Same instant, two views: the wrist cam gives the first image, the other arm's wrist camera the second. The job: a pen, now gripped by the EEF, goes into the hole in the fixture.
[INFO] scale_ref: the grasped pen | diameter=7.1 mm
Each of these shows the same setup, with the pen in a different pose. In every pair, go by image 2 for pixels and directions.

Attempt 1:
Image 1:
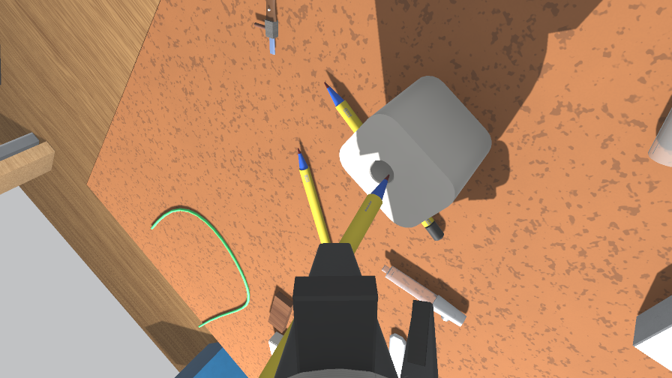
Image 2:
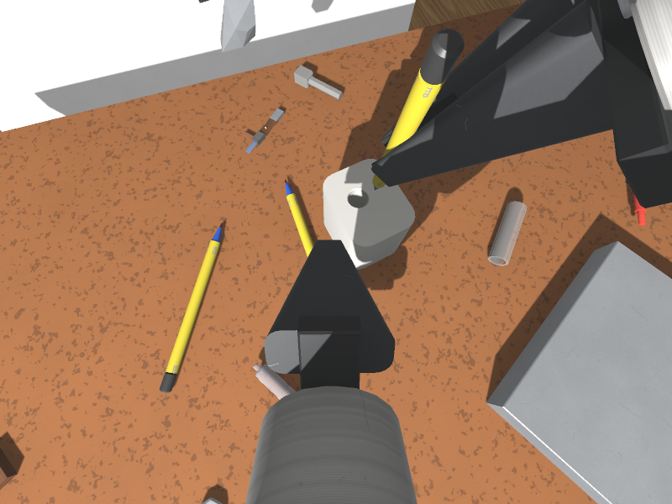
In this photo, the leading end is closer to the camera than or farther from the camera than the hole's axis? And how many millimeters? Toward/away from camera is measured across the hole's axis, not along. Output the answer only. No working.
farther, 3.8 mm
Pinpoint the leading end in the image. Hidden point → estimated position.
(374, 189)
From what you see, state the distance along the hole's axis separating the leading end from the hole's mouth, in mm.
6.8 mm

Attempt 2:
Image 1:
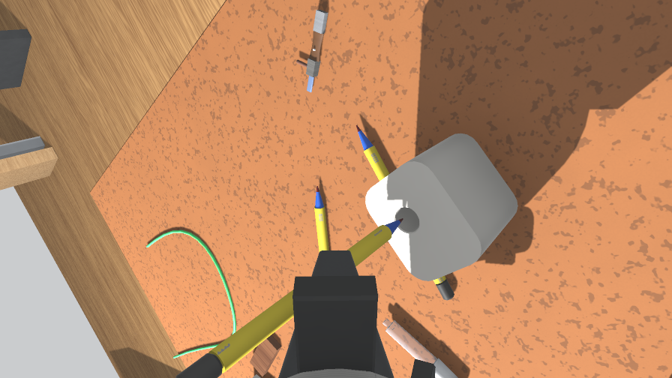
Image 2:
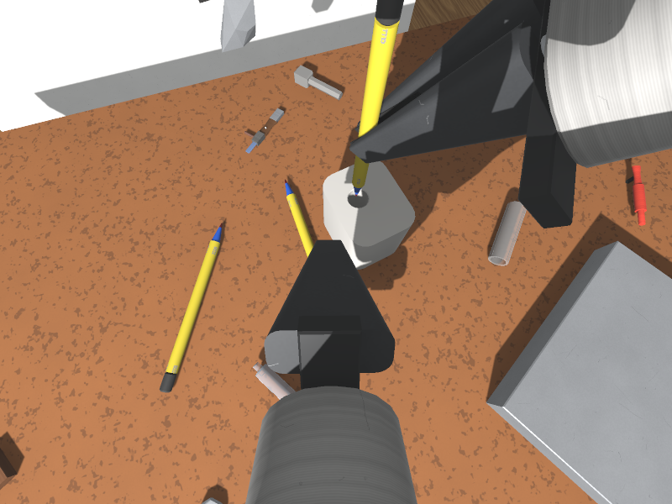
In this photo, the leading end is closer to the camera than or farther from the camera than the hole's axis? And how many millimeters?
farther, 0.6 mm
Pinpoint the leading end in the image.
(356, 195)
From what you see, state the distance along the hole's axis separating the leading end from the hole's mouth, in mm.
0.8 mm

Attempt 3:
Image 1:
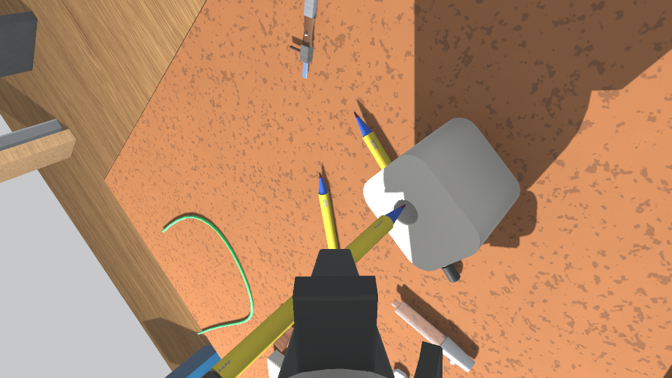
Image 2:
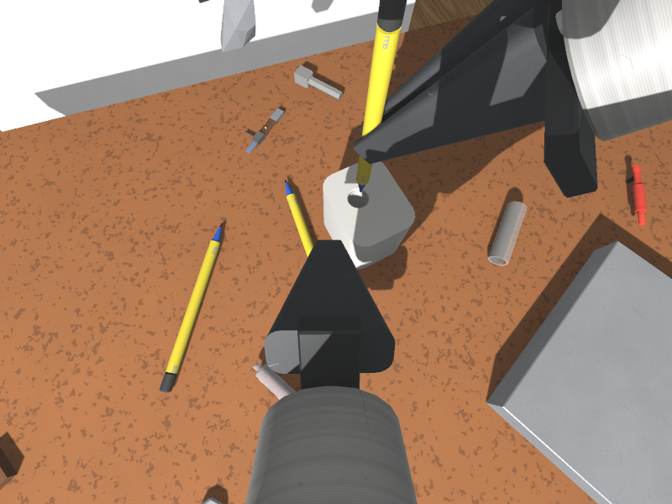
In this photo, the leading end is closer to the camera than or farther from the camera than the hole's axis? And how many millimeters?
farther, 4.1 mm
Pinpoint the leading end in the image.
(360, 192)
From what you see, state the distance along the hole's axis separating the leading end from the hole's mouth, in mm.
0.2 mm

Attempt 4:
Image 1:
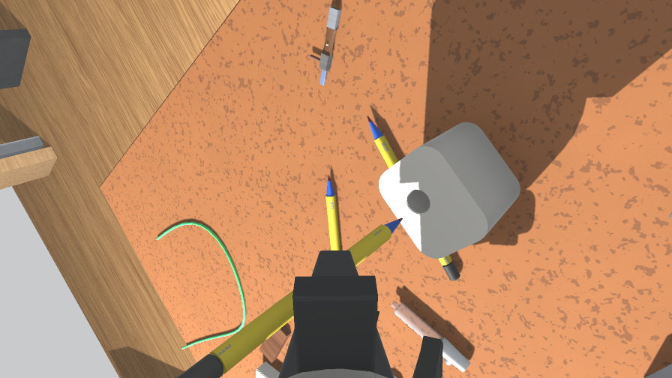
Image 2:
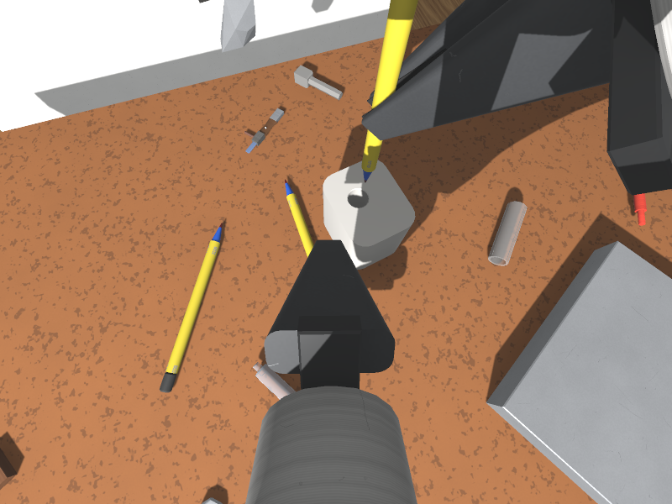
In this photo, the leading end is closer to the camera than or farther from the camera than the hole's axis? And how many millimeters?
closer, 0.4 mm
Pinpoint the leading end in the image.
(365, 182)
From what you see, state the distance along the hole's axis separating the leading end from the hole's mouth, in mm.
18.9 mm

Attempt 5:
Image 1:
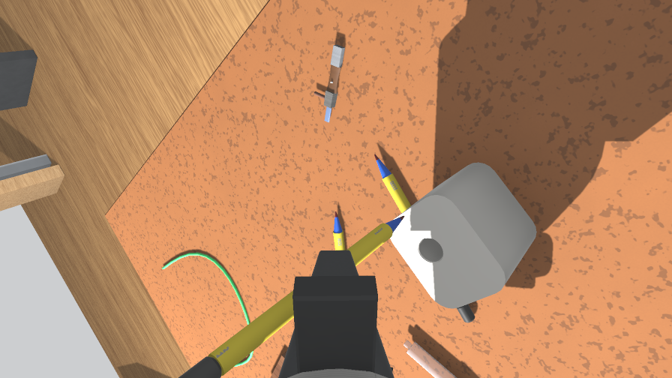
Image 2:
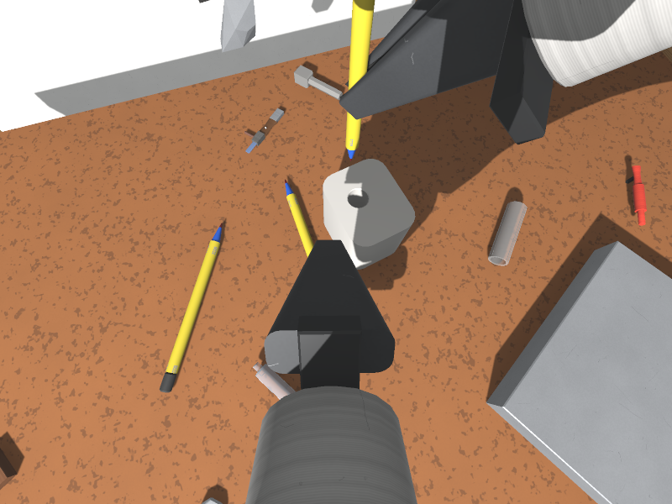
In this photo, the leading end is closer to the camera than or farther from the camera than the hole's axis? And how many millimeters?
farther, 19.4 mm
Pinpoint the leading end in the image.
(350, 160)
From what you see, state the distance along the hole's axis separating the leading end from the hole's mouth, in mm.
7.6 mm

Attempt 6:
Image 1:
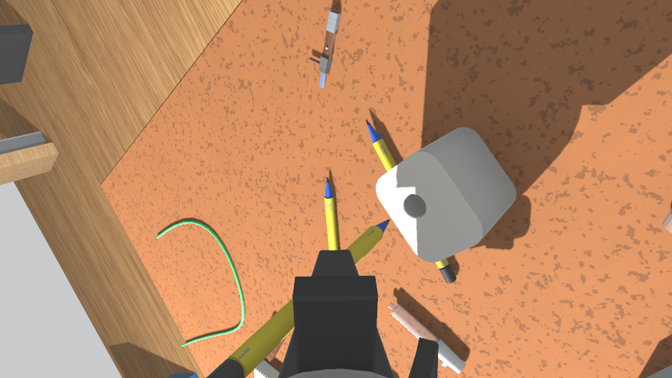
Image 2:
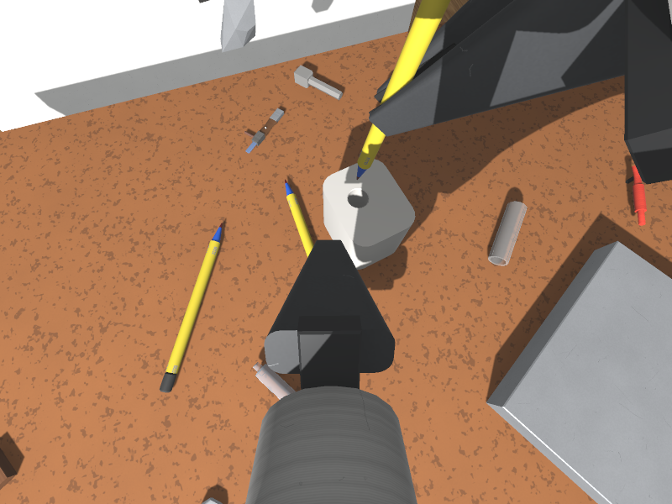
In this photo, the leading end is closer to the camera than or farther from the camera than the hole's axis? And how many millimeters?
farther, 0.3 mm
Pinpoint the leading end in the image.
(357, 179)
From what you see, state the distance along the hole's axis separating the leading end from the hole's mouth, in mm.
19.1 mm
